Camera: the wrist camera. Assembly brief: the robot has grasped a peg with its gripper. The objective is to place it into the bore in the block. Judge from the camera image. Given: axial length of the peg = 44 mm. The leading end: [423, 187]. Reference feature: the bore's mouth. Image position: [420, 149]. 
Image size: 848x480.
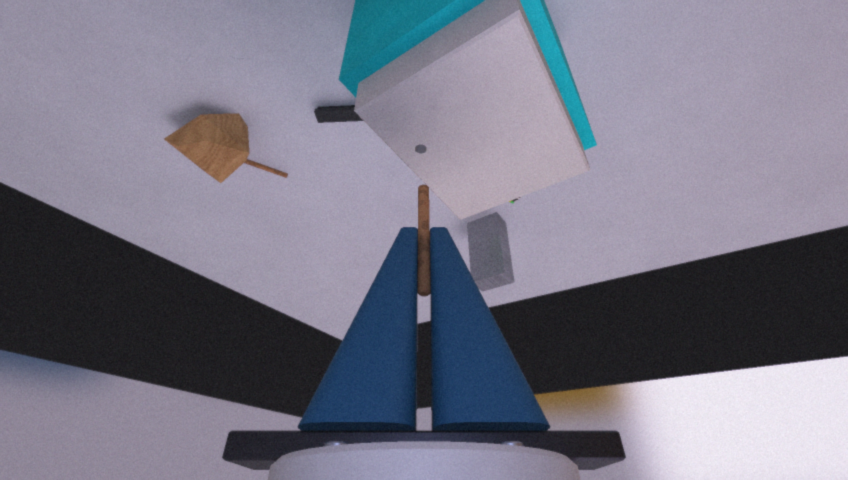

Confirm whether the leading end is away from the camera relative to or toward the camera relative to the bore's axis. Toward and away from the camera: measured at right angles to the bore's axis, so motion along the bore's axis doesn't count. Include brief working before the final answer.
Leading end at [423, 187], bore at [420, 149]
Gap along the axis ≈ 25.8 mm
Pushed straight in, it lands at [423, 140]
Its miss has a component of 9.1 px toward the camera
Scale that way ≈ 1.83 px/mm
Offset = 9.1 / 1.83 = 5.0 mm
So: toward
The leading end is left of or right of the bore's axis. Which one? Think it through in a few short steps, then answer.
Leading end at [423, 187], bore at [420, 149]
Gap along the axis ≈ 25.8 mm
Pushed straight in, it lands at [423, 140]
Its miss has a component of 3.0 px right
Scale that way ≈ 2.4 px/mm
Offset = 3.0 / 2.4 = 1.2 mm
So: right
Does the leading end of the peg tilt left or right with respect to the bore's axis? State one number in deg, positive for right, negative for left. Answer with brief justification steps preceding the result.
Leading end at [423, 187]
30 mm back along its center line: [423, 255]
If it were straight, that would be at [423, 255]
The difference has a component of 0.7 px right
At about 3.02 px/mm, that's 0.7 / 3.02 = 0.2 mm
Its back end leans asin(0.2 / 30) = 0° that way
So: 0
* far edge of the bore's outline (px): [420, 153]
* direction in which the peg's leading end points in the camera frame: [0.00, -0.83, 0.56]
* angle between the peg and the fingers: 2°
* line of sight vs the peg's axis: 48°
